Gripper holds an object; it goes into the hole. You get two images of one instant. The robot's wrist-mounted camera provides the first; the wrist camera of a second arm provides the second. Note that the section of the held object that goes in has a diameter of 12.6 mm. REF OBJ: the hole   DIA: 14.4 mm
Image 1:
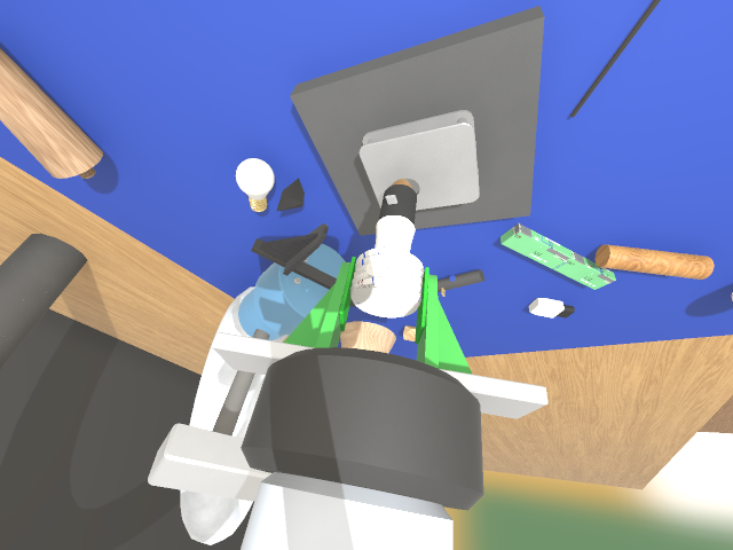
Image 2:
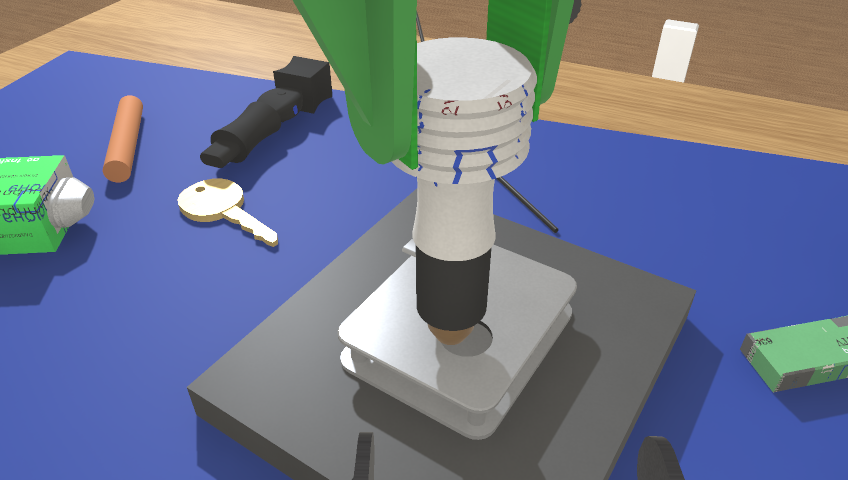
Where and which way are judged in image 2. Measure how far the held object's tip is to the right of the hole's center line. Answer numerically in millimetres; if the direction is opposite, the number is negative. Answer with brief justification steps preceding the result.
Tip at (450, 333), hole at (466, 336)
Gap along the axis ≈ 0.6 mm
Pushed straight in, it lands at (450, 335)
Its miss has a component of 15.6 px to the left
Scale that way ≈ 3.71 px/mm
Offset = 15.6 / 3.71 = 4.2 mm
Answer: -4.2
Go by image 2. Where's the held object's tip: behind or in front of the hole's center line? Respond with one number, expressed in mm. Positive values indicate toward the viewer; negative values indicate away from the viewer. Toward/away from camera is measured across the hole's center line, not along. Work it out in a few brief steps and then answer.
Image 2: tip at (450, 333), hole at (466, 336)
Image 1: tip at (402, 184), hole at (407, 188)
Let g be the gap along the axis, d the offset away from image 2's camera, and s the offset to the right in image 2
s ≈ -4.2 mm
In image 2 it looks 0.4 mm out along the axis: 0.68 g + 0.74 d + 0.01 s = 0.4
In image 1 it looks -1.8 mm out along the axis: 0.64 g - 0.58 d + 0.51 s = -1.8
Solving: g = 0.6 mm, d = 0.1 mm
Answer: -0.1
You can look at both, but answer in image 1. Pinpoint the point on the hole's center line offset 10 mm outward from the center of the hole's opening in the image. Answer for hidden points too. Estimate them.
(405, 200)
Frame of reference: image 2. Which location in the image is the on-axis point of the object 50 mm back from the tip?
(455, 179)
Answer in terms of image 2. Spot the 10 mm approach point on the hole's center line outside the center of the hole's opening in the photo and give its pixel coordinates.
(467, 310)
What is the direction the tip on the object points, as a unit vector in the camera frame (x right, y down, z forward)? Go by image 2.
[0.00, 0.78, 0.63]
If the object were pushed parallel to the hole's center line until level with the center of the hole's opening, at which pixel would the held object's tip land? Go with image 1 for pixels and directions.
(402, 184)
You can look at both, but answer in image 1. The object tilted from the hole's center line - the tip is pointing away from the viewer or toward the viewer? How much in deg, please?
0 degrees
